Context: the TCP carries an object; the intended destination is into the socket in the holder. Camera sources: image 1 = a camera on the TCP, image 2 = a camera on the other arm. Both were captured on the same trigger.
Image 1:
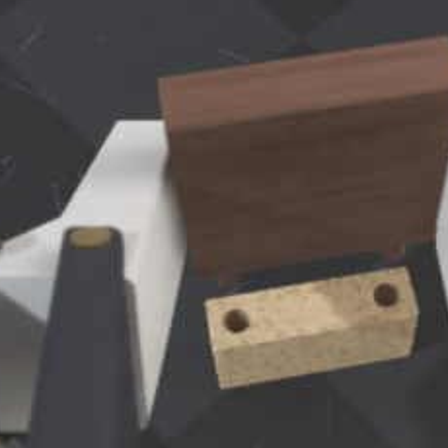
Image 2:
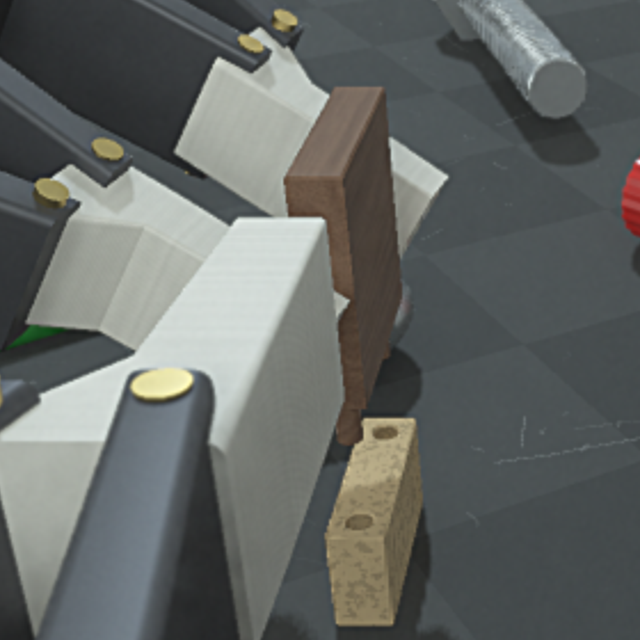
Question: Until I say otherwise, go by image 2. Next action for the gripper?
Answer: It's lined up and straight, so slide it straight in.
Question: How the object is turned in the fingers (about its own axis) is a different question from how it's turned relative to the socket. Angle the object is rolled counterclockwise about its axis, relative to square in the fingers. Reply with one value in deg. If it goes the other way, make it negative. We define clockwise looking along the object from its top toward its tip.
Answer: 11
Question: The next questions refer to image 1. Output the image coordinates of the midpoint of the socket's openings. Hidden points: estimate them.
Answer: (311, 306)
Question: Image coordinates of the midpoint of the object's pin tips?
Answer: (311, 264)
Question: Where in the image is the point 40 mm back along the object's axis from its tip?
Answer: (311, 125)
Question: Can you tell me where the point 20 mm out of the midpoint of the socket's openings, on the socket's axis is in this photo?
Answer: (311, 254)
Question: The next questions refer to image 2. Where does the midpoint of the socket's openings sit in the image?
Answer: (373, 473)
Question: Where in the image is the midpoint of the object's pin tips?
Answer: (365, 397)
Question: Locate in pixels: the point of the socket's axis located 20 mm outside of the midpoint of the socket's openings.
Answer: (363, 378)
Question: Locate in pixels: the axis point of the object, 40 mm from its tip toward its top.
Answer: (343, 185)
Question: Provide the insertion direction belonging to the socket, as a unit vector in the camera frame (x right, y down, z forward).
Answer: [0.00, 0.87, 0.50]
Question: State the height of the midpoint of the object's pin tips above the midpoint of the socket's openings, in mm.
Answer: 16.2 mm
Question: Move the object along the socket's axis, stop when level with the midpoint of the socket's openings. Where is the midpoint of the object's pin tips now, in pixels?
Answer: (373, 474)
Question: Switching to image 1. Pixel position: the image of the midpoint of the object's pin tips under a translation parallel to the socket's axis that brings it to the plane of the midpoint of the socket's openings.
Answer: (311, 306)
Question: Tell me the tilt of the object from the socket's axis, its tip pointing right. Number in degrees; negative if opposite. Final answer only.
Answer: 0
